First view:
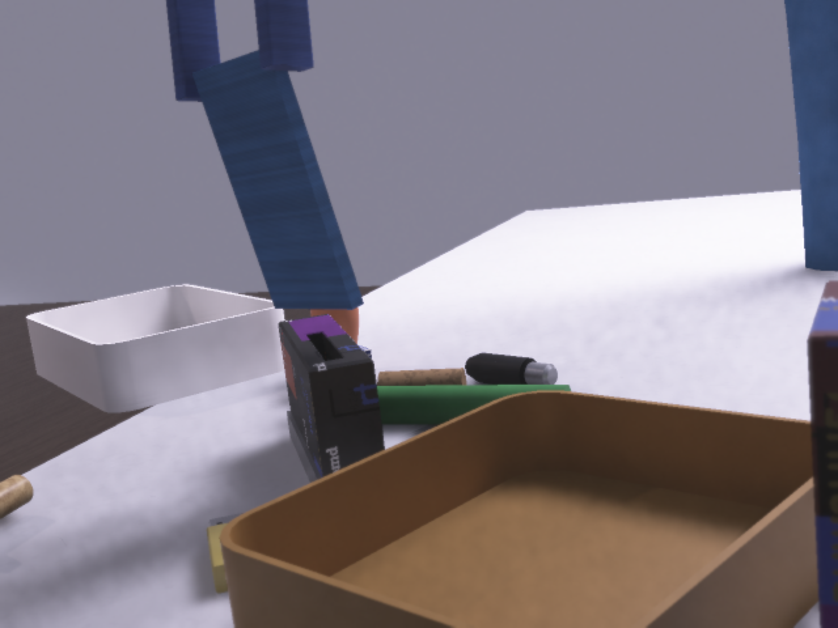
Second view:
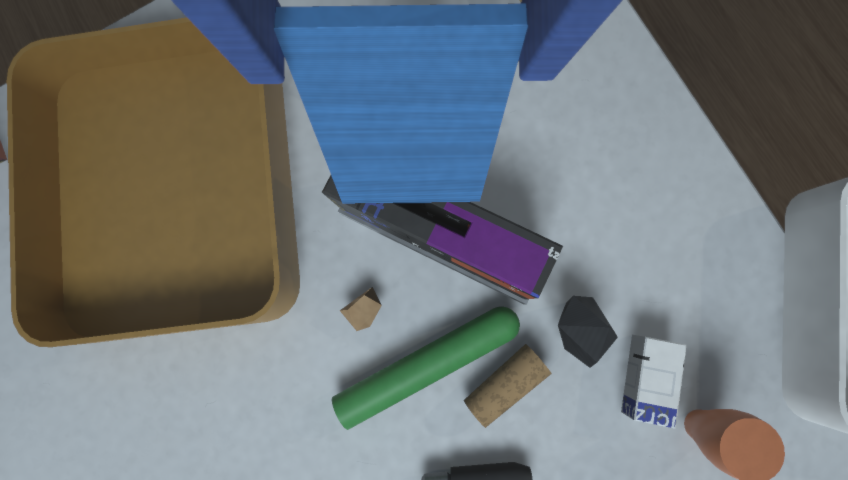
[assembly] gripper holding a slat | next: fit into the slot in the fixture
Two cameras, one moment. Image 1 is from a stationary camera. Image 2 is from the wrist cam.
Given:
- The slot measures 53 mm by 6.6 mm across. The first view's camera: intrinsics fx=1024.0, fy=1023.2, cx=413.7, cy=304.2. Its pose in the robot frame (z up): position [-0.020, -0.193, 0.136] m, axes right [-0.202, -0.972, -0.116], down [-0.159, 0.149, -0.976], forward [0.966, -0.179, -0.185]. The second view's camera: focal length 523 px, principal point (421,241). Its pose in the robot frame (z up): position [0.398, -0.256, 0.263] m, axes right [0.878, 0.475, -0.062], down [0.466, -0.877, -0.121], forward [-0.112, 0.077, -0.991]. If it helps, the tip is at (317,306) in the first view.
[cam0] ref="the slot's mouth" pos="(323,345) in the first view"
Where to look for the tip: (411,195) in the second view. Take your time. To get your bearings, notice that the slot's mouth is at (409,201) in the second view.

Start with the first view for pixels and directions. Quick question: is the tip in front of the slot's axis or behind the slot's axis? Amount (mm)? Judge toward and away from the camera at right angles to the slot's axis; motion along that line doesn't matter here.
Behind, 1.9 mm
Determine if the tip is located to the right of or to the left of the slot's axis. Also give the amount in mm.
Left, 0.4 mm
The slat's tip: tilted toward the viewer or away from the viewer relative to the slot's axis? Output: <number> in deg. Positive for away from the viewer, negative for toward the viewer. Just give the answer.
3.1
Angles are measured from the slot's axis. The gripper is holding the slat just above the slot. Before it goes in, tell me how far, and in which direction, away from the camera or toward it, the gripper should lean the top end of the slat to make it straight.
3.1 degrees, away from the camera
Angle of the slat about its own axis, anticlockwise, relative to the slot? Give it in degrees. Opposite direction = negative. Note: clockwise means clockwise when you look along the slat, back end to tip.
27.6
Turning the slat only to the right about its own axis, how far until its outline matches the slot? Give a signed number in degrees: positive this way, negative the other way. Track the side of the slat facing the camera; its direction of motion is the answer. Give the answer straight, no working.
-27.6
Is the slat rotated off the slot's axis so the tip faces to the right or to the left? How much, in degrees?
Right, 10.7°
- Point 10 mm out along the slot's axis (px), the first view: (320,319)
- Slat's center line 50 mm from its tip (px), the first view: (274,181)
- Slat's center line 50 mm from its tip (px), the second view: (407,129)
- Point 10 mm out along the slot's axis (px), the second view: (407,196)
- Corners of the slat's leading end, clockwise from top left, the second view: (343,189), (479,188), (479,201), (342,203)
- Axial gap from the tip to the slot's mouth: 14.8 mm
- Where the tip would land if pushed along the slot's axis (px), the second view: (414,203)
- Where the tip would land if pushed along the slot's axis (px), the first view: (322,344)
